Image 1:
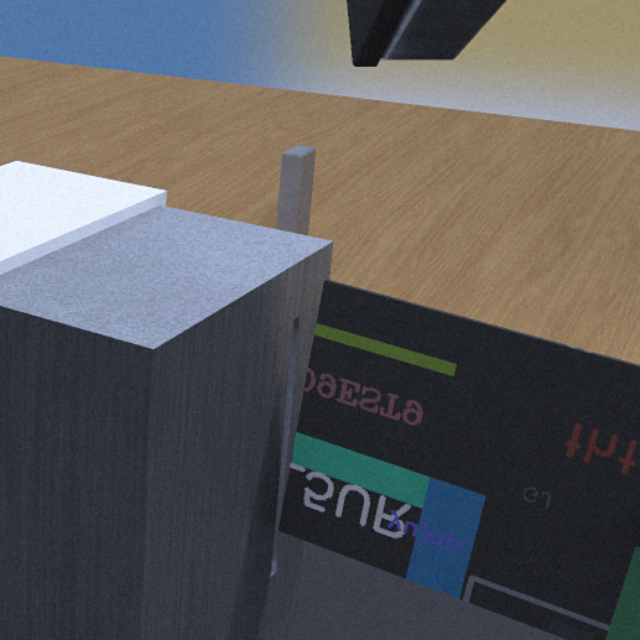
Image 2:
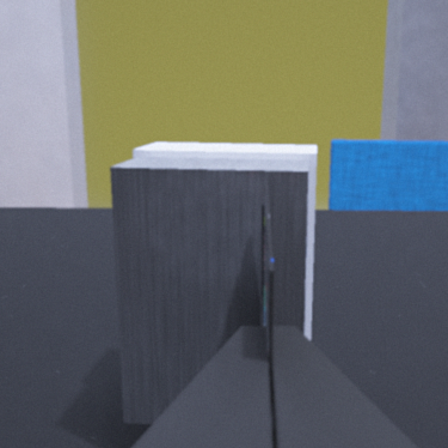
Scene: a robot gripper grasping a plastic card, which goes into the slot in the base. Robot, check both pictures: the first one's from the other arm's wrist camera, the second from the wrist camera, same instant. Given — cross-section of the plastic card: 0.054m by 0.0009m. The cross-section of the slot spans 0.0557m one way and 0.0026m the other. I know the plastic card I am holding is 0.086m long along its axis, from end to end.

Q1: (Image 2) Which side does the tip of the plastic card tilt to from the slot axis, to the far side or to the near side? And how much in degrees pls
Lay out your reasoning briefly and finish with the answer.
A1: Tip at [265, 261]
50 mm back along its center line: [267, 322]
If it were straight, that would be at [251, 307]
The difference has a component of 10.0 px to the far side
At about 3.62 px/mm, that's 10.0 / 3.62 = 2.8 mm
Its tail end leans asin(2.8 / 50) = 3° that way, so its tip points to the near side
=> Near side, 3 deg
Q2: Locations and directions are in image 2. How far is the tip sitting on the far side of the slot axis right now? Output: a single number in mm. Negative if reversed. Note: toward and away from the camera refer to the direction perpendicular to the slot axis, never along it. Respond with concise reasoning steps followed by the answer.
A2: Image 2: tip at [265, 261], slot at [264, 286]
Image 1: tip at [300, 410], slot at [284, 451]
Let g be the gap along the axis, d the offset away from image 2's camera, and s the offset to the right in image 2
s ≈ -2.1 mm
In image 2 it looks -8.1 mm out along the axis: 0.28 g + 0.96 d + 0.02 s = -8.1
In image 1 it looks 0.6 mm out along the axis: 0.93 g + 0.09 d + 0.34 s = 0.6
Solving: g = 2.3 mm, d = -9.1 mm
=> -9.1
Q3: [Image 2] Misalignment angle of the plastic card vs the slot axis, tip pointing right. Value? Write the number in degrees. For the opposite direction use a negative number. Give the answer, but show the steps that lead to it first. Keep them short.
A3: Tip at [265, 261]
50 mm back along its center line: [267, 322]
If it were straight, that would be at [251, 307]
The difference has a component of 19.8 px right
At about 3.81 px/mm, that's 19.8 / 3.81 = 5.2 mm
Its tail end leans asin(5.2 / 50) = 6° that way, so its tip points left
=> -6
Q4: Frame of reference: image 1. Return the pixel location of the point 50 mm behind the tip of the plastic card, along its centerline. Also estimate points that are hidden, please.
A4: [576, 500]
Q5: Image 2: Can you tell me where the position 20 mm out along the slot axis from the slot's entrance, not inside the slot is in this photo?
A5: [259, 304]
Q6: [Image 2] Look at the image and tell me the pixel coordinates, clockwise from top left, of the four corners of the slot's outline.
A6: [261, 205], [269, 205], [267, 363], [260, 363]
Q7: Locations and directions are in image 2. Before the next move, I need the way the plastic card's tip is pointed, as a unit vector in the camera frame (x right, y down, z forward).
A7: [-0.02, -0.35, 0.94]
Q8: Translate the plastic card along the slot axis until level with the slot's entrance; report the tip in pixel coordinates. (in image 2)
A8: [265, 260]
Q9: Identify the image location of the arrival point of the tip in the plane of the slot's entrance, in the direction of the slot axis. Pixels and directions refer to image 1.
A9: [289, 407]
